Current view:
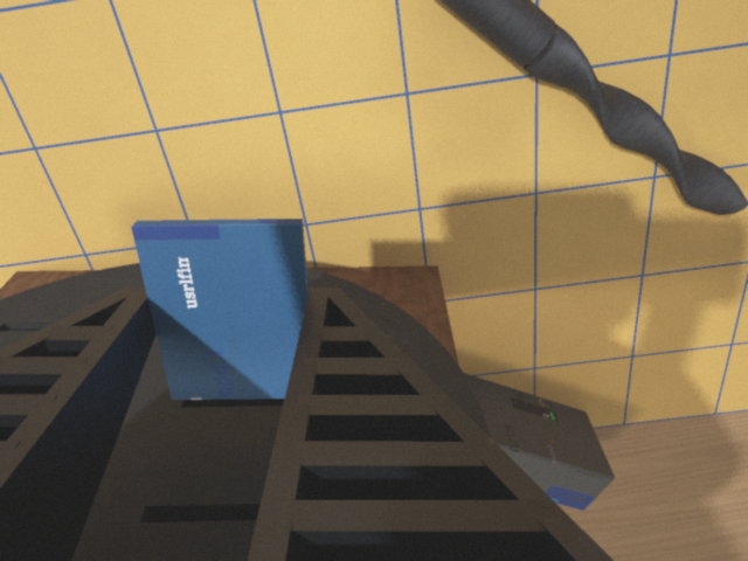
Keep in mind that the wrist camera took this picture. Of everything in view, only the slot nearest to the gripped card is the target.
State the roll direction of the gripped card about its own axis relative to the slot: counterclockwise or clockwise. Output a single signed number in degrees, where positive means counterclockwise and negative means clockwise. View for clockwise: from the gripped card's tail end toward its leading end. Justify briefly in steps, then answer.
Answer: Across its leading end, its midline runs from [173, 396] to [316, 394]
Matched to the slot, that would run from [173, 397] to [316, 393]
So it's rolled about 1° clockwise
Final answer: -1
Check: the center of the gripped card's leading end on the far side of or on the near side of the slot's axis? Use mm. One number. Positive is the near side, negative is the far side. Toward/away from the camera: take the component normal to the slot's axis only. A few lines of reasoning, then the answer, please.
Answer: Leading end at [245, 395], slot at [248, 400]
Gap along the axis ≈ 8.9 mm
Pushed straight in, it lands at [251, 432]
Its miss has a component of 31.9 px to the near side
Scale that way ≈ 3.93 px/mm
Offset = 31.9 / 3.93 = 8.1 mm
Final answer: +8.1
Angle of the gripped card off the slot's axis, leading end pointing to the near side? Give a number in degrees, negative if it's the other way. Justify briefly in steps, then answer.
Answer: Leading end at [245, 395]
30 mm back along its center line: [219, 234]
If it were straight, that would be at [219, 240]
The difference has a component of 5.8 px to the far side
At about 3.29 px/mm, that's 5.8 / 3.29 = 1.8 mm
Its tail end leans asin(1.8 / 30) = 3° that way, so its leading end points to the near side
Final answer: +3
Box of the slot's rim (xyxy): [180, 393, 315, 407]
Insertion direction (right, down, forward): [0.00, 0.84, 0.54]
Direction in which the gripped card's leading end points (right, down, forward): [0.01, 0.87, 0.49]
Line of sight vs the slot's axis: 47 degrees
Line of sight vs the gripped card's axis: 51 degrees
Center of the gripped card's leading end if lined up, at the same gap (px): [243, 364]
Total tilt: 3 degrees
